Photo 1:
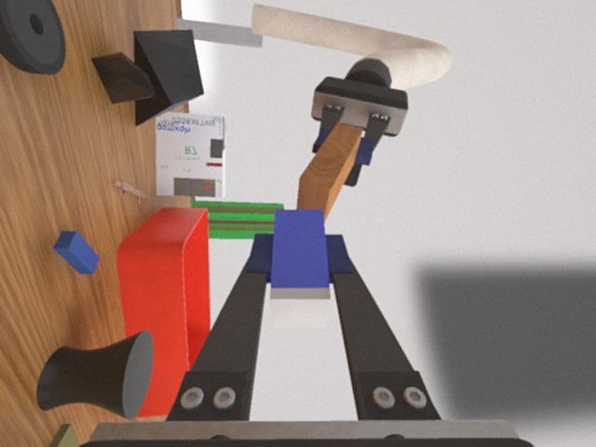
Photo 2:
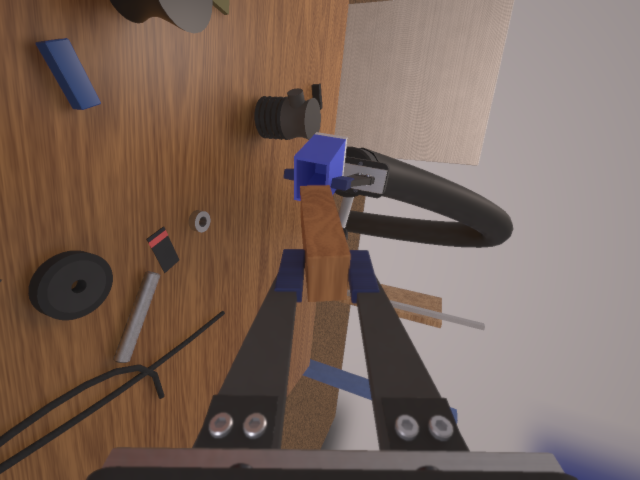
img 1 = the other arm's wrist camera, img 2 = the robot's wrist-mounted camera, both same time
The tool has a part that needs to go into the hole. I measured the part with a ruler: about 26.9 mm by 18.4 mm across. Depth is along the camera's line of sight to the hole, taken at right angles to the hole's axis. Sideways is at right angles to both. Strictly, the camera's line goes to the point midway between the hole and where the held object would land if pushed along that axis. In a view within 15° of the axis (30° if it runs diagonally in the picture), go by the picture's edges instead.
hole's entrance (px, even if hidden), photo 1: [298, 229]
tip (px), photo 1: [312, 202]
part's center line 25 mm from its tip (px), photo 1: [326, 177]
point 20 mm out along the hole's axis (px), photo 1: [298, 203]
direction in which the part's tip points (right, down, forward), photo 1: [-0.38, 0.65, -0.66]
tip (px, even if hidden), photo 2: [314, 204]
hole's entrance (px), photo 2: [310, 182]
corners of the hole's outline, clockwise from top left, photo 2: [296, 159], [326, 165], [324, 203], [296, 198]
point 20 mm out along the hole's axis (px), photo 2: [300, 196]
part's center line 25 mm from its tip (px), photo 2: [318, 224]
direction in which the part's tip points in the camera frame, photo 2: [-0.10, -0.56, 0.82]
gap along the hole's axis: 13.9 mm
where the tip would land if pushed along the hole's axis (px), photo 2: [321, 194]
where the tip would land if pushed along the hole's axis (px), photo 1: [313, 221]
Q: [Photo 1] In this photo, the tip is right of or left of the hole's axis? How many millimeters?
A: 8.0 mm right
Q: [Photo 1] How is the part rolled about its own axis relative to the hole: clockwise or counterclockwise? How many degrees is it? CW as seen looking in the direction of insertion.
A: 2.3 deg counterclockwise
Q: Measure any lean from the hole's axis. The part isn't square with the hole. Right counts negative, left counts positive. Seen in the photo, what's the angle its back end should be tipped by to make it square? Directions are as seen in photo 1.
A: 22.5°
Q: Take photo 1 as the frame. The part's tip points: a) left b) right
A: a
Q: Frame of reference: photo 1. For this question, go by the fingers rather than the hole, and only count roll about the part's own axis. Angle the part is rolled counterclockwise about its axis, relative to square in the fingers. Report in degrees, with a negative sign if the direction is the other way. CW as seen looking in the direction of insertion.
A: -0.1
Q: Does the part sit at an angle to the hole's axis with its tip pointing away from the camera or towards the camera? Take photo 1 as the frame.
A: towards
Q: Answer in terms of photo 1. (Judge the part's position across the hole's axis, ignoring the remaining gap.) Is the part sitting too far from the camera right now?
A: No
